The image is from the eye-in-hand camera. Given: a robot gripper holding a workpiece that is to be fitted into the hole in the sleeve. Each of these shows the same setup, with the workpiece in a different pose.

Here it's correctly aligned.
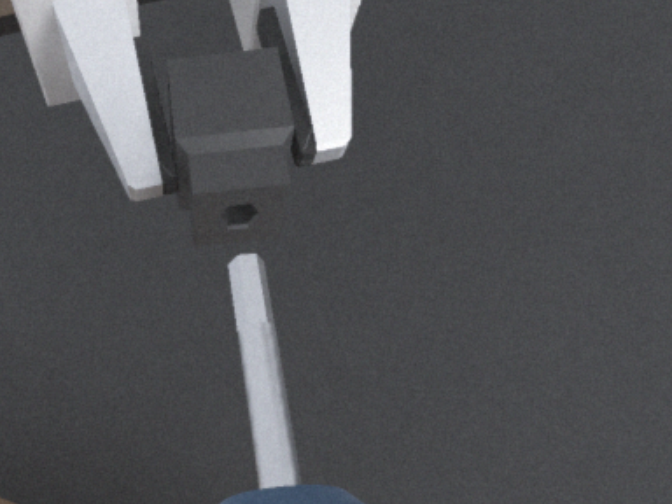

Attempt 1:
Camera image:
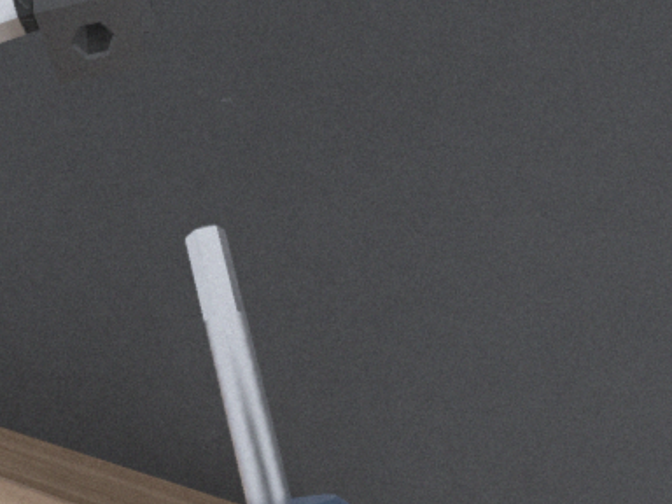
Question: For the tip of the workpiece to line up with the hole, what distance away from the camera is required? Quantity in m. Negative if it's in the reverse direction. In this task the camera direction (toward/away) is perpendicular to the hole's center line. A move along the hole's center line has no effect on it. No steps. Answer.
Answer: -0.0025

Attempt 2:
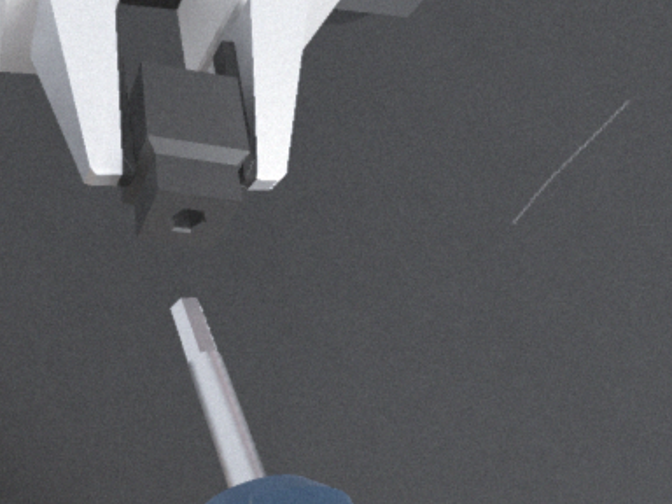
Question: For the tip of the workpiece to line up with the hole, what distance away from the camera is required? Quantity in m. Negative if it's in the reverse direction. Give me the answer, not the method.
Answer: -0.0036
